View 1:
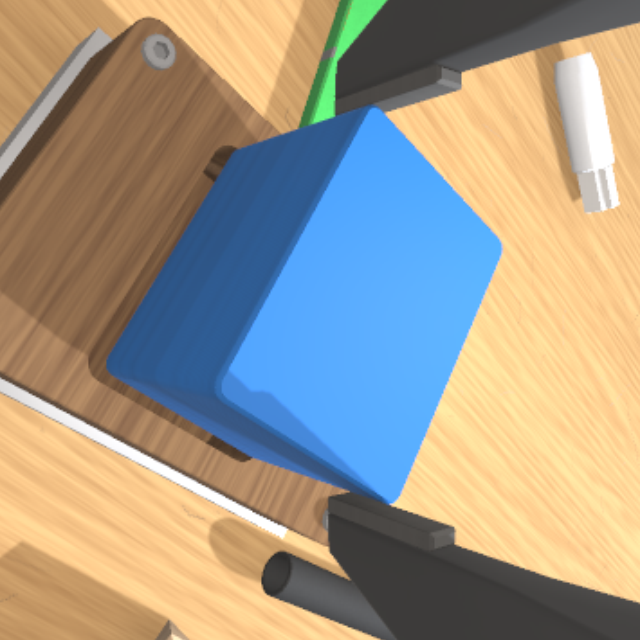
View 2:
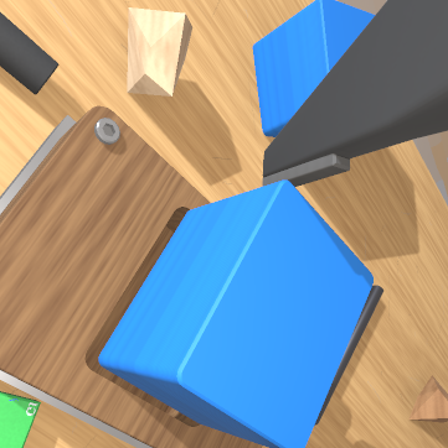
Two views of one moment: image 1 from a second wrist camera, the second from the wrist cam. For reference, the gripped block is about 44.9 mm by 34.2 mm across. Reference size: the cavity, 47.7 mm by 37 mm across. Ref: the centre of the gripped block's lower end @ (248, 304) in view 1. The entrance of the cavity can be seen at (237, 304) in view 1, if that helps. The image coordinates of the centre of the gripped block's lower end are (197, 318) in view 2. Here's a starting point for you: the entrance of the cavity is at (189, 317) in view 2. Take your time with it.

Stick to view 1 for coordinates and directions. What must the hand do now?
It's lined up and straight, so push it straight in.
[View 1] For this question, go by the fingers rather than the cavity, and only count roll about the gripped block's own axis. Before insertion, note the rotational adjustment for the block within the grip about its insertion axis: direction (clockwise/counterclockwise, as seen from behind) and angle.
Counterclockwise, 31.7°
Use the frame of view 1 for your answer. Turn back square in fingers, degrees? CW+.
-31.7°
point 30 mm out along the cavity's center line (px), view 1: (343, 306)
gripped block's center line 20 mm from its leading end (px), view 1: (316, 305)
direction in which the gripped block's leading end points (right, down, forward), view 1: [-0.61, 0.00, 0.79]
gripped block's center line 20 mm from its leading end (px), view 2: (245, 318)
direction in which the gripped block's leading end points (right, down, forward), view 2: [-0.63, -0.01, 0.78]
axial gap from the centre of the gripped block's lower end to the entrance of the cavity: 3.7 mm
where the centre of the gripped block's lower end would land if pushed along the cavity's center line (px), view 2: (189, 317)
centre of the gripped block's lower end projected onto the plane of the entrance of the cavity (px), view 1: (237, 304)
